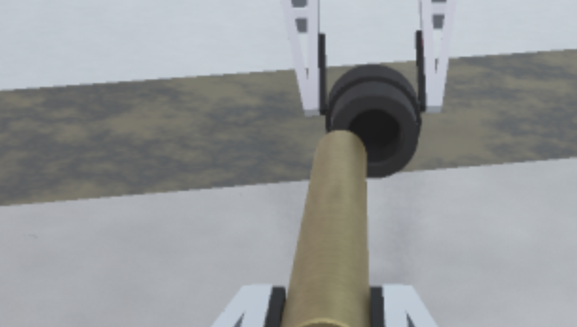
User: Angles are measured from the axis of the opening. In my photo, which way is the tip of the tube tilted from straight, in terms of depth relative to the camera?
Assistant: Away from the camera
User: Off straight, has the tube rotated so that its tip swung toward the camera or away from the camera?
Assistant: Away from the camera
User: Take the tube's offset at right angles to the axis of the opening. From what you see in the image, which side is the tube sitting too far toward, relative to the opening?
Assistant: The left
